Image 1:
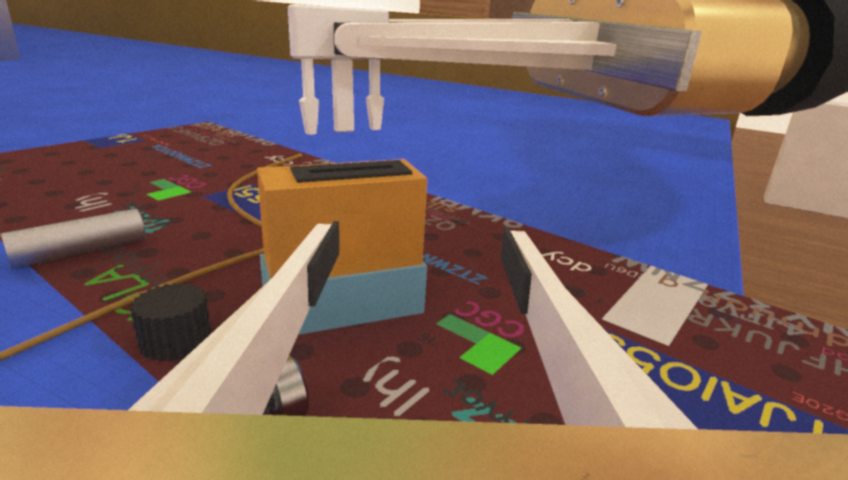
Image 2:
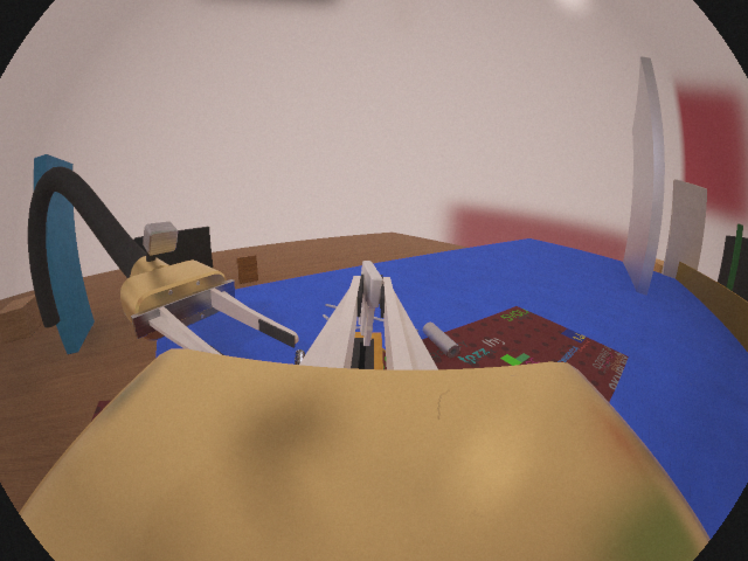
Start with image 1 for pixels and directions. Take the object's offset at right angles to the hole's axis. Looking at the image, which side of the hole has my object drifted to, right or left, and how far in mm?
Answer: Left, 3.1 mm
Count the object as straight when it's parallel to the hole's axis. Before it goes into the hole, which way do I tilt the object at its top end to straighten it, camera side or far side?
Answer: Camera side
